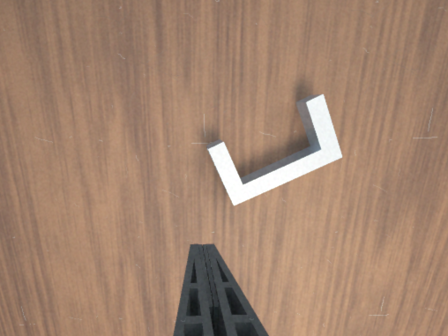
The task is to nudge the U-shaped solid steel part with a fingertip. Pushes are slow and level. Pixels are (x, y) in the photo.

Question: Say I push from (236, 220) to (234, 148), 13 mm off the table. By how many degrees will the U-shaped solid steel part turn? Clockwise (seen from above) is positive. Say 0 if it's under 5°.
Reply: 39

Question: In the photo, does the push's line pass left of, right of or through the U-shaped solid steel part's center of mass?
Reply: Left of it

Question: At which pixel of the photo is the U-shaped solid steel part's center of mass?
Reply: (274, 159)

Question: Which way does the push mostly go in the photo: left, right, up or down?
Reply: up
